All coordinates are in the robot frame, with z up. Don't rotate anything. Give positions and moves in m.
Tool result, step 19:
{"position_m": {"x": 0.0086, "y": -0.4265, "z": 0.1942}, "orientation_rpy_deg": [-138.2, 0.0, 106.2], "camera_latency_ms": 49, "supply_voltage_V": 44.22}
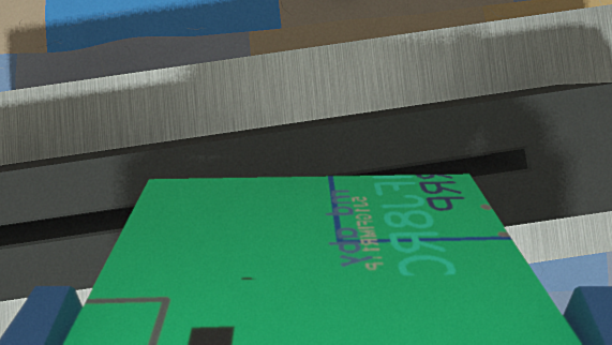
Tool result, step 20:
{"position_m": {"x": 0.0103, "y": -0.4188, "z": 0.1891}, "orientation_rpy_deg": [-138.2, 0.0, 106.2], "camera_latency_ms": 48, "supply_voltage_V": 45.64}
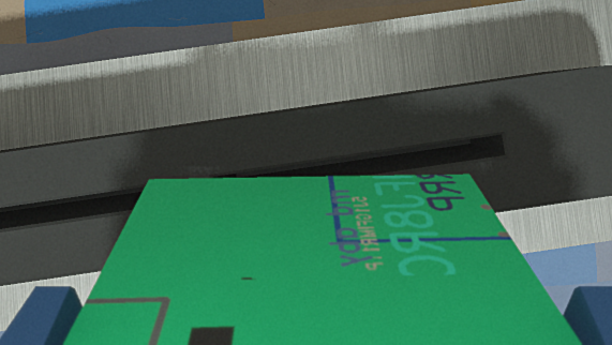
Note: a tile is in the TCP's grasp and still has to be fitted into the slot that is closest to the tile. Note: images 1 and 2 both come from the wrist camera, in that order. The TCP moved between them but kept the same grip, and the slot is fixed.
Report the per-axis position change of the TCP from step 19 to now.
{"x": 0.0017, "y": 0.0077, "z": -0.0051}

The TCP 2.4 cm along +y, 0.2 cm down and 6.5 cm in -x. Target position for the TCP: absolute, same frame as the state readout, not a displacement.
{"x": -0.0547, "y": -0.3948, "z": 0.1871}

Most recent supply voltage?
45.64 V
